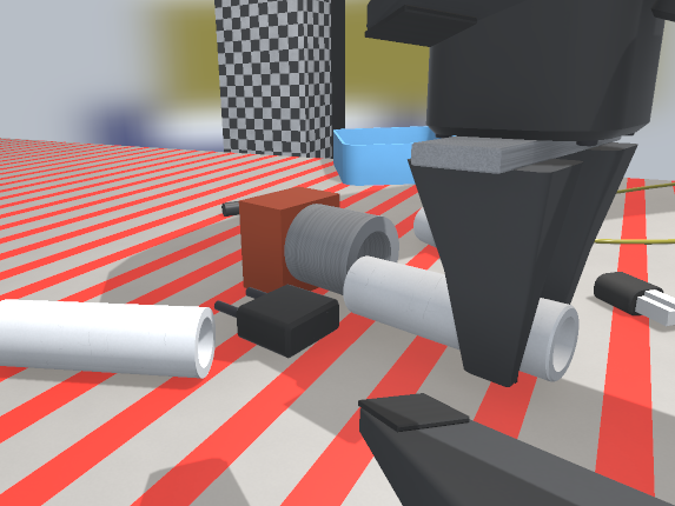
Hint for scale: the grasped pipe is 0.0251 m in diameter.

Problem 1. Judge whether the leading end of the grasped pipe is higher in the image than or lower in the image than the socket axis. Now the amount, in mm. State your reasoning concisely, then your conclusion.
Tip at [362, 284], socket at [374, 259]
Gap along the axis ≈ 2.8 mm
Pushed straight in, it lands at [357, 283]
Its miss has a component of 27.5 px toward the bottom of the picture
Scale that way ≈ 2.31 px/mm
Offset = 27.5 / 2.31 = 11.9 mm
Final answer: Lower, 11.9 mm
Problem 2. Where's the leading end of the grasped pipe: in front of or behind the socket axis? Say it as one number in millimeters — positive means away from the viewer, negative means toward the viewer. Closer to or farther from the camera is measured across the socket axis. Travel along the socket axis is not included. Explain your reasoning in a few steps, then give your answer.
Tip at [362, 284], socket at [374, 259]
Gap along the axis ≈ 2.8 mm
Pushed straight in, it lands at [357, 283]
Its miss has a component of 9.7 px toward the viewer
Scale that way ≈ 1.31 px/mm
Offset = 9.7 / 1.31 = 7.4 mm
Final answer: -7.4
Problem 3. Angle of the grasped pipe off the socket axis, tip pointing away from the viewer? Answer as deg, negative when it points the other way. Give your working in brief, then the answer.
If it were straight, the grasped pipe would be seen about 56° from end-on
It's seen about 54° from end-on
Its back end leans 56 - 54 = 2° toward the viewer, so its tip points away from the viewer
Final answer: 2
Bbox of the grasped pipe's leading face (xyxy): [343, 256, 380, 313]
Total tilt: 2°
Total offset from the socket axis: 14.0 mm
